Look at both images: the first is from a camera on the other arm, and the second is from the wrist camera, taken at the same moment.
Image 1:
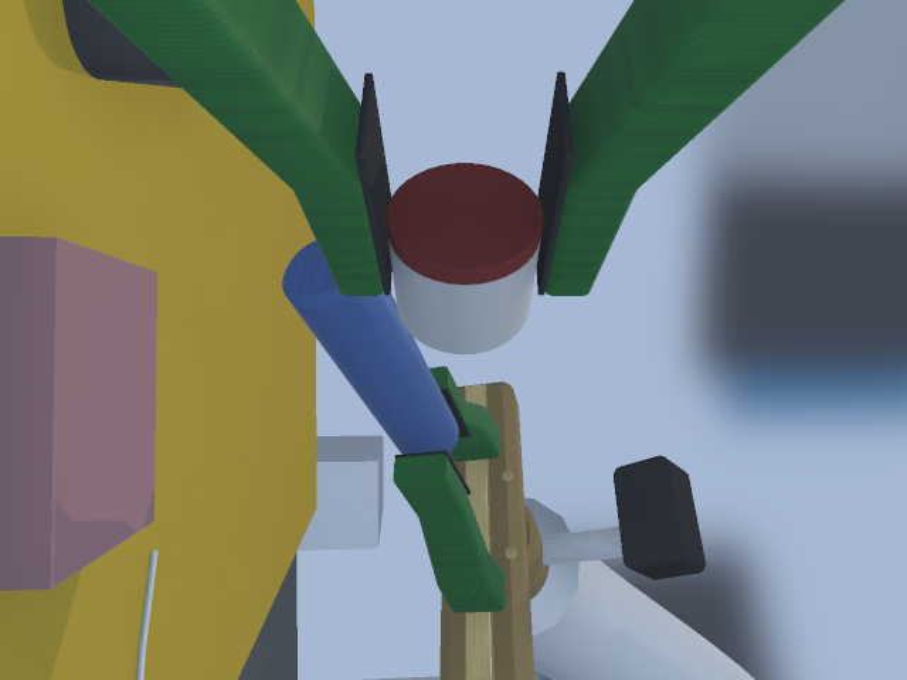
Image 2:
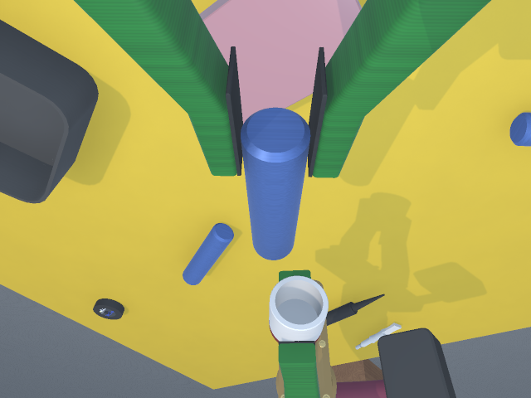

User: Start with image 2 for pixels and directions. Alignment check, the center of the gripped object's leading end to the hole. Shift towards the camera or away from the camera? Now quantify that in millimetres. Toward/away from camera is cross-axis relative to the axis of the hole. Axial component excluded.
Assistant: Towards, 29.8 mm
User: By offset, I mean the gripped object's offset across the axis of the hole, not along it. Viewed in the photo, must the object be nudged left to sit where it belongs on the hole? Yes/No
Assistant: No
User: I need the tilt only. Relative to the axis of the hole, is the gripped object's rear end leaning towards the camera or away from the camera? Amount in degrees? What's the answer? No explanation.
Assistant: Towards, 13 deg
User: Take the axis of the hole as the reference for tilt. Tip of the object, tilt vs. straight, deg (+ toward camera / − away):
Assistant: -13°
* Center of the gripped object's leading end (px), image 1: [322, 264]
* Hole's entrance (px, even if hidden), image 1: [463, 301]
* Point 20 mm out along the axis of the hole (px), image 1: [462, 356]
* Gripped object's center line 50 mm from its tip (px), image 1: [394, 380]
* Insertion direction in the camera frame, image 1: [0.00, -0.58, -0.81]
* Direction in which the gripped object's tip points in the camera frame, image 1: [-0.24, -0.56, -0.79]
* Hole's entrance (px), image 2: [299, 301]
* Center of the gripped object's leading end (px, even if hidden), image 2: [273, 241]
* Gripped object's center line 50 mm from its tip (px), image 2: [274, 193]
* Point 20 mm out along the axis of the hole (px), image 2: [302, 279]
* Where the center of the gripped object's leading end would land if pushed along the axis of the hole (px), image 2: [273, 244]
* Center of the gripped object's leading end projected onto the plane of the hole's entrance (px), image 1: [320, 256]
